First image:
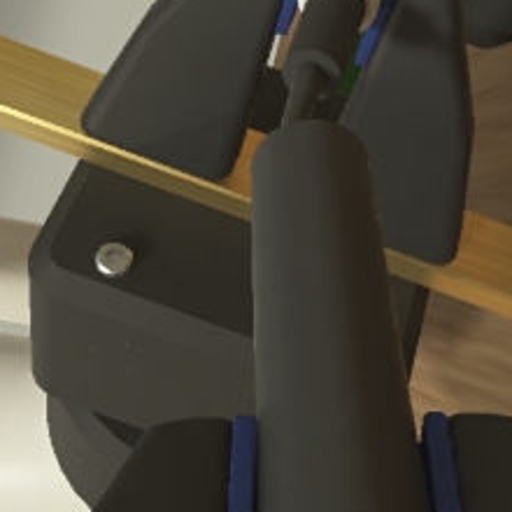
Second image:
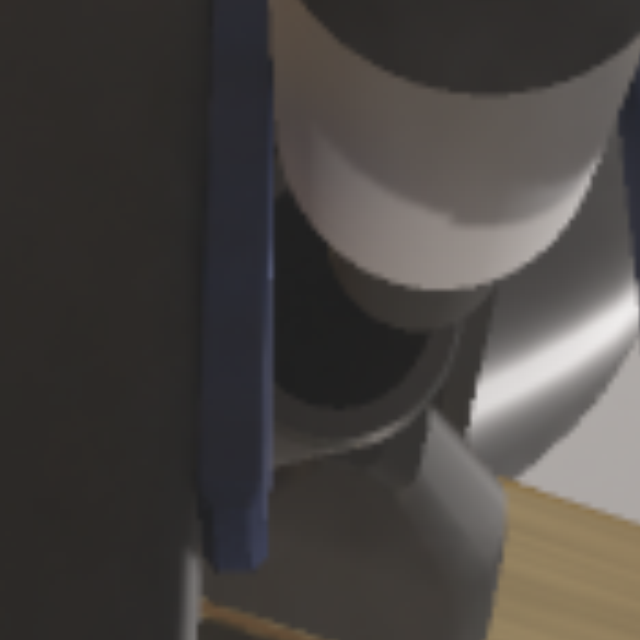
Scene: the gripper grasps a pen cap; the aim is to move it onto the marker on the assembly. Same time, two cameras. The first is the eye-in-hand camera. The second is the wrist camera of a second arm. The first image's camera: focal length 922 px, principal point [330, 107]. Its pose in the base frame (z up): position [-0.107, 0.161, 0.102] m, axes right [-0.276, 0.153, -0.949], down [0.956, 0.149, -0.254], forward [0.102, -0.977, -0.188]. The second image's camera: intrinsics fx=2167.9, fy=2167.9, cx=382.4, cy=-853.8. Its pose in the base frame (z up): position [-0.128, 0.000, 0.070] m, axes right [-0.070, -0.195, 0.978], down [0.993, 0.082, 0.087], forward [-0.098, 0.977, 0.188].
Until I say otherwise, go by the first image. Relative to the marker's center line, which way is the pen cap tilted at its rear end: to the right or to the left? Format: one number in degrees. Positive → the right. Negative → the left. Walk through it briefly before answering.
Leading end at [309, 164]
30 mm back along its center line: [340, 484]
If it were straight, that would be at [208, 477]
The difference has a component of 126.7 px to the right
At about 16.19 px/mm, that's 126.7 / 16.19 = 7.8 mm
Its rear end leans asin(7.8 / 30) = 15° that way, so its leading end points to the left
=> 15
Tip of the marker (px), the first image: [290, 132]
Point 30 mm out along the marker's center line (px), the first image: [187, 416]
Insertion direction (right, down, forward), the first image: [0.19, -0.60, 0.78]
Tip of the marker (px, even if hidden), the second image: [407, 285]
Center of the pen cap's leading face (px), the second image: [336, 289]
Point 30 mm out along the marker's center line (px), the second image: [385, 419]
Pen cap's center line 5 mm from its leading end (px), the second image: [302, 304]
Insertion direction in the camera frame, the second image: [0.03, -0.62, -0.78]
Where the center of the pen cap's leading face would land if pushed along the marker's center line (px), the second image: [337, 267]
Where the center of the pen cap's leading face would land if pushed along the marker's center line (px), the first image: [318, 136]
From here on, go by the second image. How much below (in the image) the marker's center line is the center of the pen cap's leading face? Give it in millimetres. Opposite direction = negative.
-0.6
